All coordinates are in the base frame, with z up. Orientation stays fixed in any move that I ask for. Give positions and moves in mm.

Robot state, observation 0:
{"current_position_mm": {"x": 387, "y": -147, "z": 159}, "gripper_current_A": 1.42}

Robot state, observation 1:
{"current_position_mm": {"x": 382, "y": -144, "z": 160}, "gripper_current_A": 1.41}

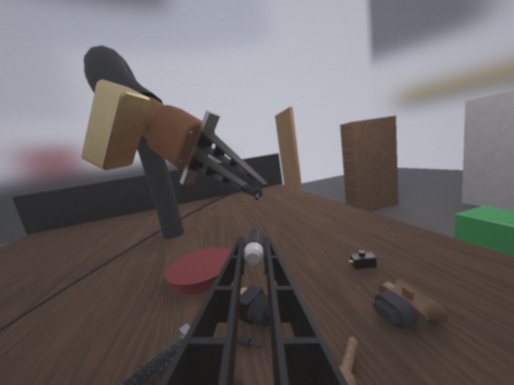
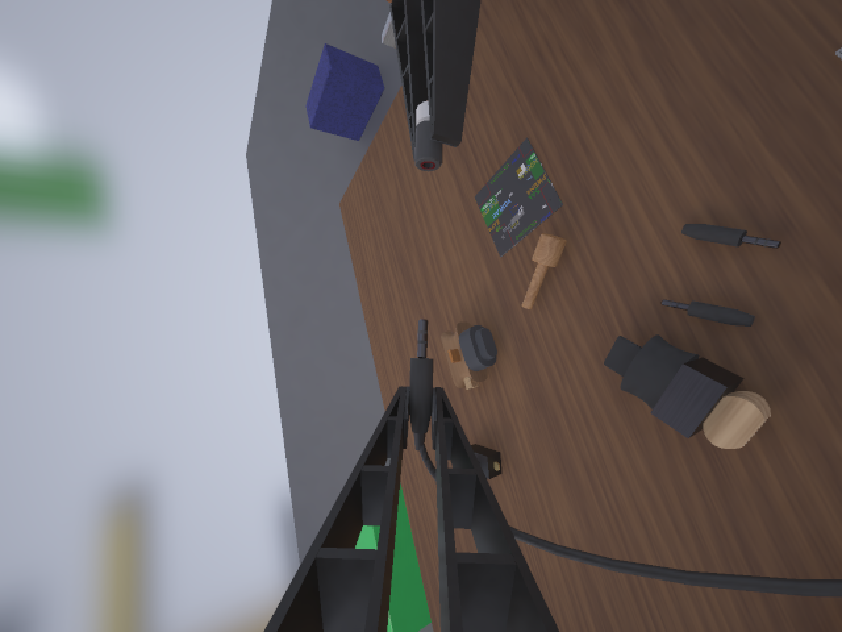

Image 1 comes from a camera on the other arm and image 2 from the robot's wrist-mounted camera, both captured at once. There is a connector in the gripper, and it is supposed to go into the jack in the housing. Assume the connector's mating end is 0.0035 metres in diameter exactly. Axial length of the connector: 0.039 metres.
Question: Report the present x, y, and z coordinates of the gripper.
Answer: {"x": 382, "y": -144, "z": 160}

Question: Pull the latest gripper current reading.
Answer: 1.41 A

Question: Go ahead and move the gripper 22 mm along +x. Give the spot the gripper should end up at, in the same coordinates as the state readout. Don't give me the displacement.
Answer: {"x": 404, "y": -144, "z": 160}
